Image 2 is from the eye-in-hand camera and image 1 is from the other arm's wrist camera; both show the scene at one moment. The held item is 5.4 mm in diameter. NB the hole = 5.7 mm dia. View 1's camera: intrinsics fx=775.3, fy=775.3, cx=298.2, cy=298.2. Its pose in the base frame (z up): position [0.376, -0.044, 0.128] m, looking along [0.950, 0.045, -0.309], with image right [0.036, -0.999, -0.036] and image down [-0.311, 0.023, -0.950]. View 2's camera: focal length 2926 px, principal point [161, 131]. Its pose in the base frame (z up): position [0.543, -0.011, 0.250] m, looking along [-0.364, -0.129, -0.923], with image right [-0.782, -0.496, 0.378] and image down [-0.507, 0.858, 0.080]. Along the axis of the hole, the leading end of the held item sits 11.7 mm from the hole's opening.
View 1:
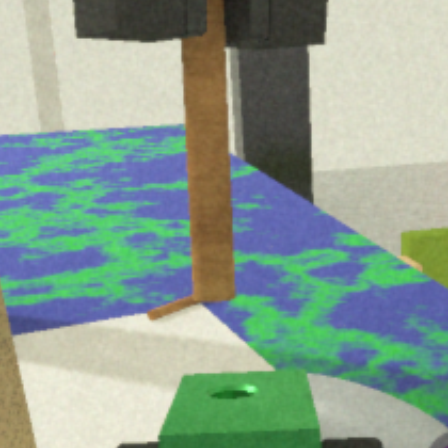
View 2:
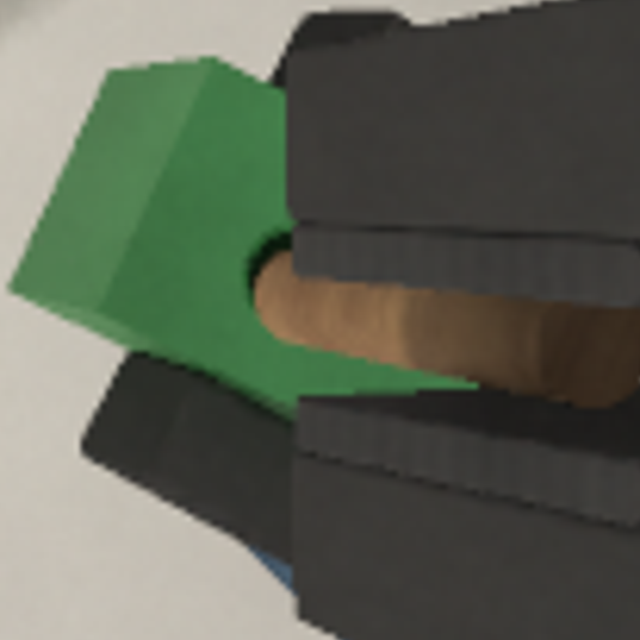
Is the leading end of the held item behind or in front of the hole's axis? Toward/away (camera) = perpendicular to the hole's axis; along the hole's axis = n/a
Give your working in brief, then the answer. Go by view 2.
View 2: tip at [300, 296], hole at [295, 277]
View 1: tip at [214, 298], hole at [232, 391]
Let g be the gap along the axis, d the offset away from view 2's camera, and s the offset downward in view 2
s ≈ 1.0 mm
In view 2 it looks 0.4 mm out along the axis: 0.29 g + 0.96 d - 0.01 s = 0.4
In view 1 it looks 12.0 mm out along the axis: 0.97 g - 0.25 d - 0.06 s = 12.0
Solving: g = 11.6 mm, d = -3.1 mm
Answer: in front
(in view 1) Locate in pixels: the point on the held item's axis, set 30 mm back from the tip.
[203, 57]
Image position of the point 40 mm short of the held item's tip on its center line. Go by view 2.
[555, 338]
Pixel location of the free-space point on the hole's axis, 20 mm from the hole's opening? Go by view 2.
[398, 292]
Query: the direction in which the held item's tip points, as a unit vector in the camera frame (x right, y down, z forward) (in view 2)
[-0.24, 0.01, 0.97]
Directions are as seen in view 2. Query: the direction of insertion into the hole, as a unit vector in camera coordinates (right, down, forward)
[-0.24, 0.01, 0.97]
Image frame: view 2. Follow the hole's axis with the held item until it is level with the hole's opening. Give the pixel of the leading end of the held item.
[246, 287]
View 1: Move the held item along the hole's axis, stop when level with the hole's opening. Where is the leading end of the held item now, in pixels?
[218, 387]
